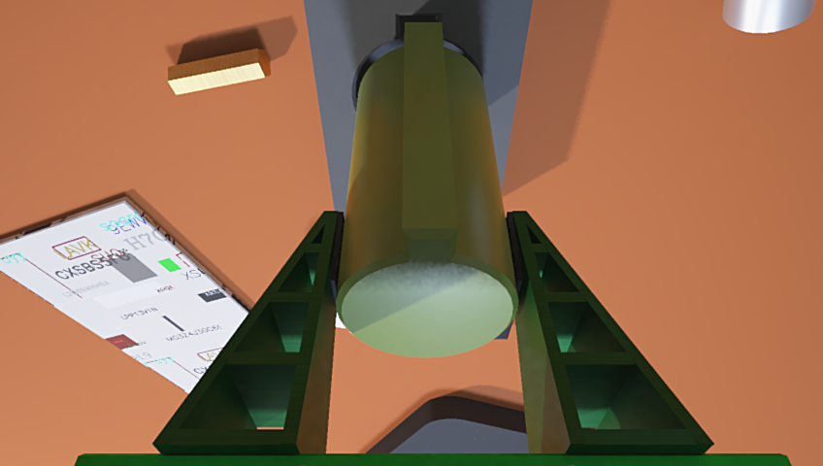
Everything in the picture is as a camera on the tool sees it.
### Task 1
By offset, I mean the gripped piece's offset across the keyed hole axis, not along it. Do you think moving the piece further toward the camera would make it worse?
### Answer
Yes
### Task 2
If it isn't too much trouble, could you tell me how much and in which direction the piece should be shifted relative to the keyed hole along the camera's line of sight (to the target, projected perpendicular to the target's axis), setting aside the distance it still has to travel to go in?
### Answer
2 mm away from the camera
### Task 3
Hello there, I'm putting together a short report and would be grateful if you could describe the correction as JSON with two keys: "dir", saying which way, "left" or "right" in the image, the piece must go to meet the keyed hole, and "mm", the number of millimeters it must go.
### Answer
{"dir": "left", "mm": 1}
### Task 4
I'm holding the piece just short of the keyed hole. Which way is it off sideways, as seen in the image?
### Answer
Right.
